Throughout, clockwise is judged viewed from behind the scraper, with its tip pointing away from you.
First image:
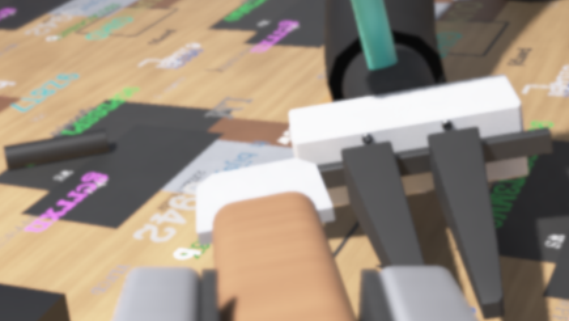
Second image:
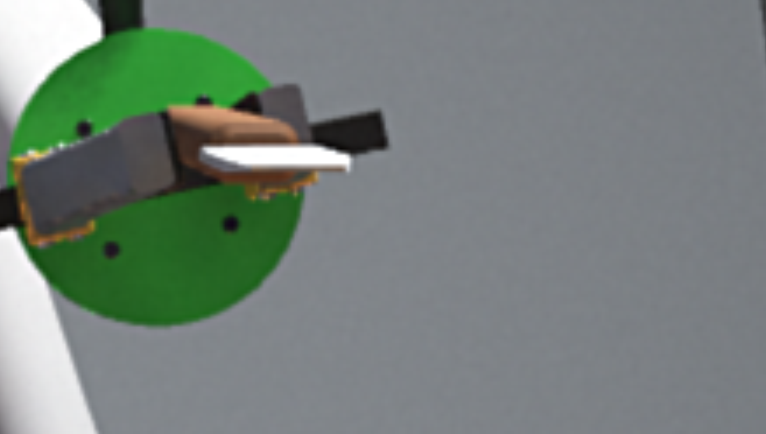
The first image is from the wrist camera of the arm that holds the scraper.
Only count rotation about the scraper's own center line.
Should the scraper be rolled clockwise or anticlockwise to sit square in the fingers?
Clockwise
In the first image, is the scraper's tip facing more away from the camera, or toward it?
Away
